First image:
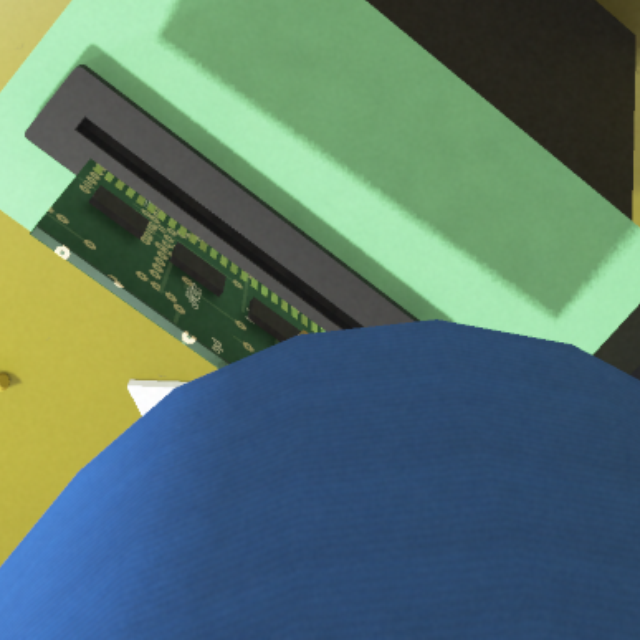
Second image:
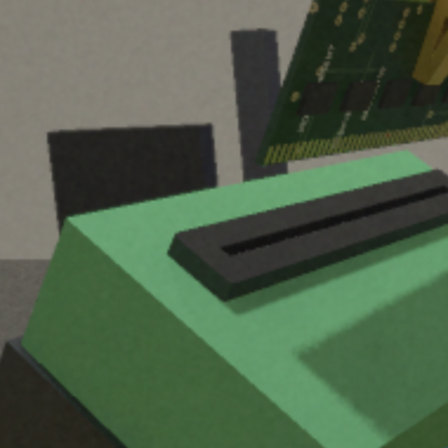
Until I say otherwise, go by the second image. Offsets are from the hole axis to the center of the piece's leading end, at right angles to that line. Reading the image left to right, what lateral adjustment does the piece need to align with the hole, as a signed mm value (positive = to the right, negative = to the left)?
+1.5 mm
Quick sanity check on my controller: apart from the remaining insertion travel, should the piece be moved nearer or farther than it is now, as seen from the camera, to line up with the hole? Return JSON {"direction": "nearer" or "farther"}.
{"direction": "farther"}
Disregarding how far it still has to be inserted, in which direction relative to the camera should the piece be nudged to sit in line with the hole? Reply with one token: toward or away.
away
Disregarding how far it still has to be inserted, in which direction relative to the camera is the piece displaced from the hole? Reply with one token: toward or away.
toward
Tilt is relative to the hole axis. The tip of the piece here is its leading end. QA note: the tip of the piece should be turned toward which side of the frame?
Left
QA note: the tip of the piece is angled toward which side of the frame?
Right
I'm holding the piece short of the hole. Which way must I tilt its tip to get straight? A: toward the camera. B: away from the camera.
B
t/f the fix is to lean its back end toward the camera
true
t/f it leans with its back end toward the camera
false
